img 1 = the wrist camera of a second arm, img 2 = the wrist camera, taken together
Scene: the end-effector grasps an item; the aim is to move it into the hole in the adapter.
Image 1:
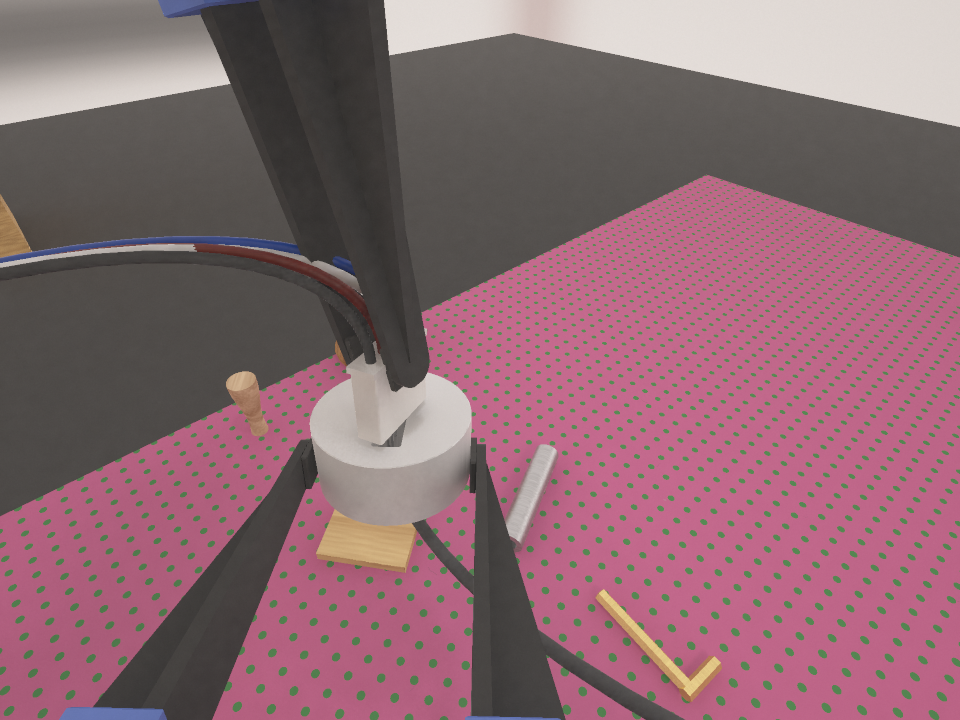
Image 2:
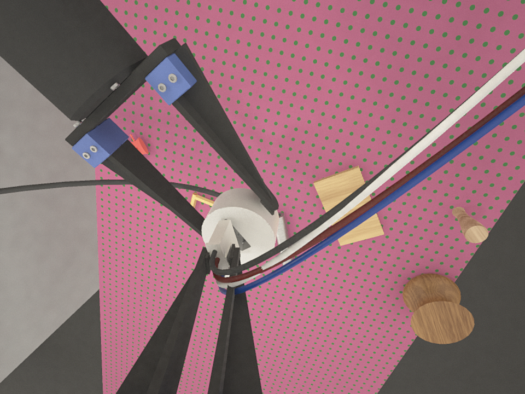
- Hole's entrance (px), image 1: (392, 418)
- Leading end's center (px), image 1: (394, 416)
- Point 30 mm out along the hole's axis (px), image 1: (386, 336)
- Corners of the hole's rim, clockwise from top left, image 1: (385, 392), (411, 393), (400, 447), (370, 446)
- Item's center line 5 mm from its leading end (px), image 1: (393, 403)
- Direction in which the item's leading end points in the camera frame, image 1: [-0.02, 0.85, 0.53]
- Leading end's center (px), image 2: (229, 235)
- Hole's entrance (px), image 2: (234, 235)
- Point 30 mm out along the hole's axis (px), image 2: (222, 267)
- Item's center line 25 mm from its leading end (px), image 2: (219, 262)
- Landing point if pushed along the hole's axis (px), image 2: (230, 233)
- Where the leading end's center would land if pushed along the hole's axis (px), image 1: (394, 423)
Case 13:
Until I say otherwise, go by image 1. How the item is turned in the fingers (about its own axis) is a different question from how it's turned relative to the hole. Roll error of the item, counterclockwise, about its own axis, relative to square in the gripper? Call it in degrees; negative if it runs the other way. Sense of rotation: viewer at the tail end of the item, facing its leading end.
12
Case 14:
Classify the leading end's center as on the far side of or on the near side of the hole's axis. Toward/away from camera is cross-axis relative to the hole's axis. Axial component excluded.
Near side
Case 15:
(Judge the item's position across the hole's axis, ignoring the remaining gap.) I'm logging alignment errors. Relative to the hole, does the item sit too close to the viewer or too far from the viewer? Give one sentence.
It sits too close to the viewer.
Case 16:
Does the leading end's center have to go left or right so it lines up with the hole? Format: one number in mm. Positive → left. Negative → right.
0.6
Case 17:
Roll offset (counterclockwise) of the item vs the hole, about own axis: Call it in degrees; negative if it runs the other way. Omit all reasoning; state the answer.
-24
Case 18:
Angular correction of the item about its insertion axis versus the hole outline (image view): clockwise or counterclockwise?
counterclockwise
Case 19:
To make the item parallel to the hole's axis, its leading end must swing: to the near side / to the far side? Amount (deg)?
0°
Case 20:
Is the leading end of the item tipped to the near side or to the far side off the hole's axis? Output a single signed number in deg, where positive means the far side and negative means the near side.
0
